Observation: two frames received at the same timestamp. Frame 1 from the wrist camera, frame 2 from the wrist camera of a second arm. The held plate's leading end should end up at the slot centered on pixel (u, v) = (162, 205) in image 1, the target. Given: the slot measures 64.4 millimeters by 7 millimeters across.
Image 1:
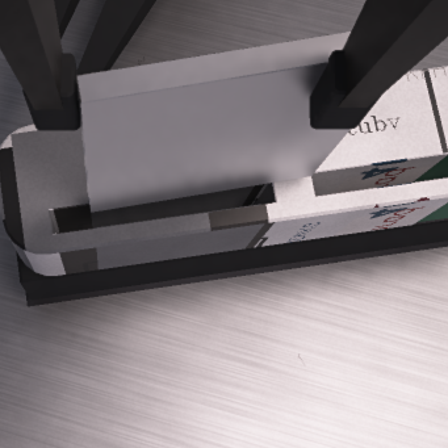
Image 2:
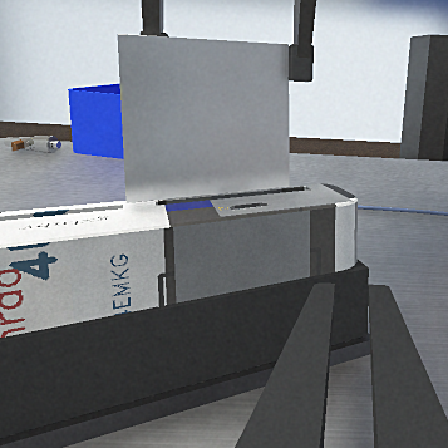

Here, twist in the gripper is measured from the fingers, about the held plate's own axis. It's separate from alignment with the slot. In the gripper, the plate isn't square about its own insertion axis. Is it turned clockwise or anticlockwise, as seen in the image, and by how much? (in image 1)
anticlockwise, 11°
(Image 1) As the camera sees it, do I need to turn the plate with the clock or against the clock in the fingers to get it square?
with
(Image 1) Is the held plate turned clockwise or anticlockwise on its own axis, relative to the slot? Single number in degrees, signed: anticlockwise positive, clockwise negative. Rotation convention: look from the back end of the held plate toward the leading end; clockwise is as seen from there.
1
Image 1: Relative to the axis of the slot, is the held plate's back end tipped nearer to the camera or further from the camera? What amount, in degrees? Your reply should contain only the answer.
0°
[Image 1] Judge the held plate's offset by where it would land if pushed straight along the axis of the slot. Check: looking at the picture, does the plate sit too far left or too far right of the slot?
Too far right
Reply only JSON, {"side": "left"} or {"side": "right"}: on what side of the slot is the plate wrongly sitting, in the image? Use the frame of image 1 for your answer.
{"side": "right"}
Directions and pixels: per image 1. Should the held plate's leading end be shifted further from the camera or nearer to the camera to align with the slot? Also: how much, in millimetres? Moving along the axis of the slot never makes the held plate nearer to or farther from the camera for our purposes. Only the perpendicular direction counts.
Nearer, 8 mm
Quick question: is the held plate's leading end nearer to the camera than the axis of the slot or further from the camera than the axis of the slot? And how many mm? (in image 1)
Further, 8 mm
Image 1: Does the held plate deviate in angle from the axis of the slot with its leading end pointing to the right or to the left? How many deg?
0°
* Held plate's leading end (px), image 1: [199, 185]
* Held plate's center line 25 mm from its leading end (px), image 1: [214, 146]
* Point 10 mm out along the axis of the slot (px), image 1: [165, 193]
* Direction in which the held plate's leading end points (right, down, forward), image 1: [0.01, 0.15, 0.99]
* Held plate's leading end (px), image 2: [213, 192]
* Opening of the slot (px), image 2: [238, 194]
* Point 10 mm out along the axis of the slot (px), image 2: [237, 171]
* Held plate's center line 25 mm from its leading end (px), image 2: [211, 131]
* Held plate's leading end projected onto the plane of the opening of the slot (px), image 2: [213, 199]
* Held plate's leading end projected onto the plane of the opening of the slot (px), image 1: [198, 188]
